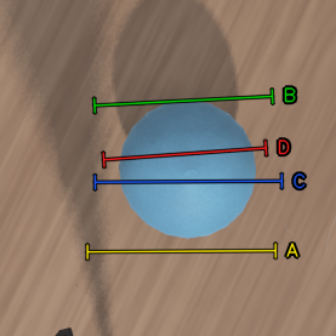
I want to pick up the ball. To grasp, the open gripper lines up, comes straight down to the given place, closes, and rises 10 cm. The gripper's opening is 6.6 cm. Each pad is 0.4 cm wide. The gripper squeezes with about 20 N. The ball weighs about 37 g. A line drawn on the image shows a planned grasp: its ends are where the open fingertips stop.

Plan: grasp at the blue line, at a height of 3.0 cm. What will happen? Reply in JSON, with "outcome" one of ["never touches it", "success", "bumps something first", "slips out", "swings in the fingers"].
{"outcome": "success"}
